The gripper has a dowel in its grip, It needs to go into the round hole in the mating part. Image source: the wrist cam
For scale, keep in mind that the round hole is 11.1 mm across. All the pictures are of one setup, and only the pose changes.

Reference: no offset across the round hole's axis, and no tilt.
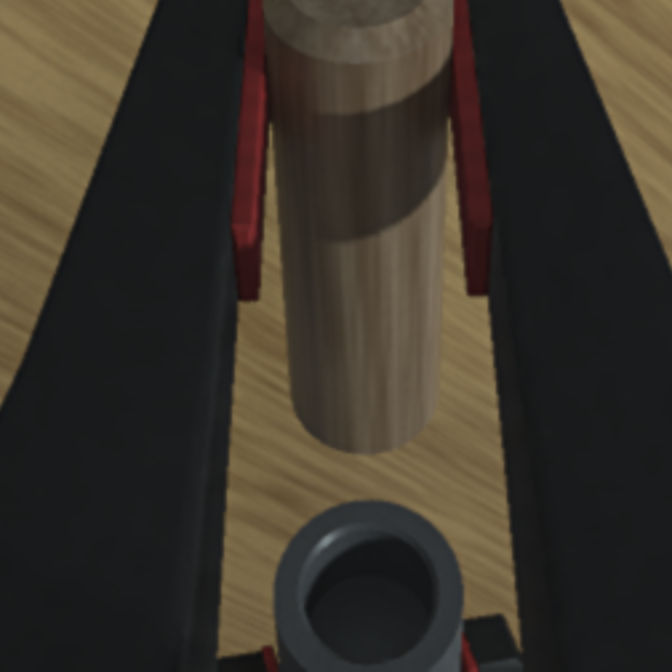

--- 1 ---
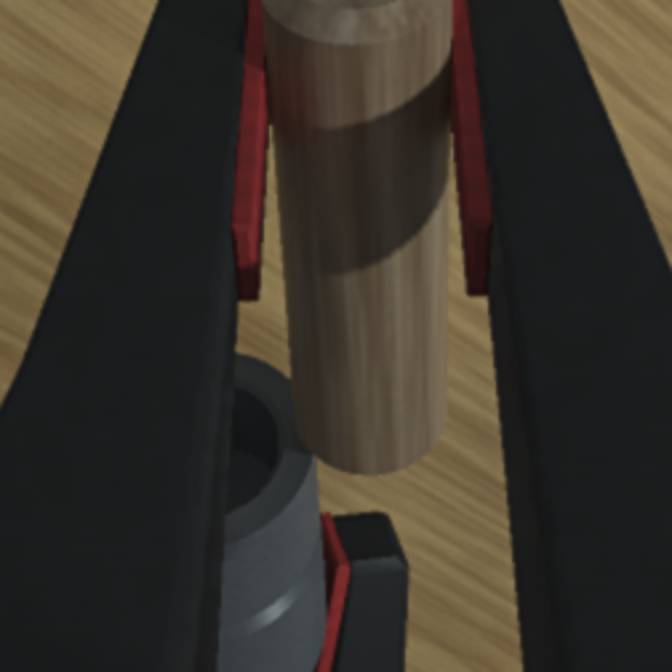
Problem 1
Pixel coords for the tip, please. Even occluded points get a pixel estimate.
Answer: [370, 419]

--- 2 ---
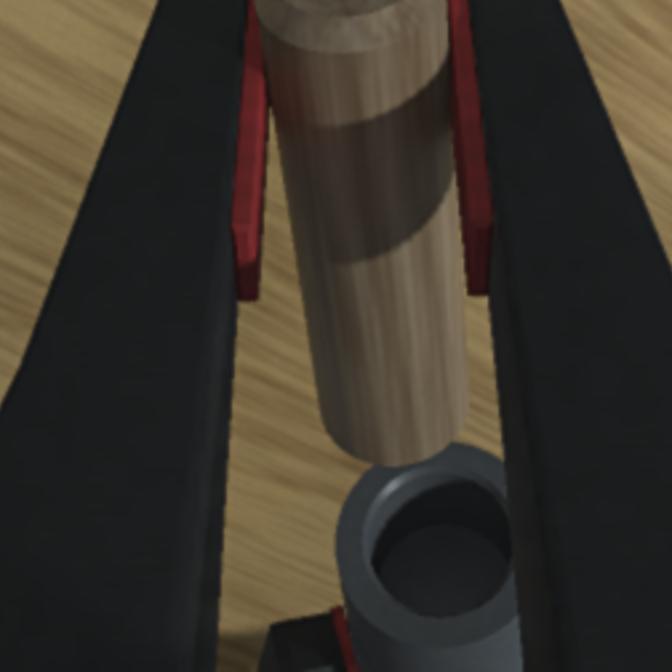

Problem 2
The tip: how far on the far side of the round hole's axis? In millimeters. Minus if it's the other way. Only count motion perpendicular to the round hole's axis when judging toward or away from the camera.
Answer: 2

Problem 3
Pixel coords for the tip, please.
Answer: [395, 409]
